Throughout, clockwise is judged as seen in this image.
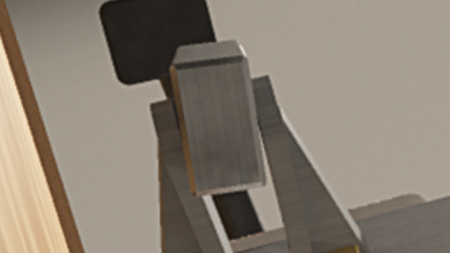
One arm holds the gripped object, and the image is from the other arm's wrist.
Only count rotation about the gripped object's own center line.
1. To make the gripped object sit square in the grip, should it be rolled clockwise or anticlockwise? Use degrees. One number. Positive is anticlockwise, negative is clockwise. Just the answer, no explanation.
6.2
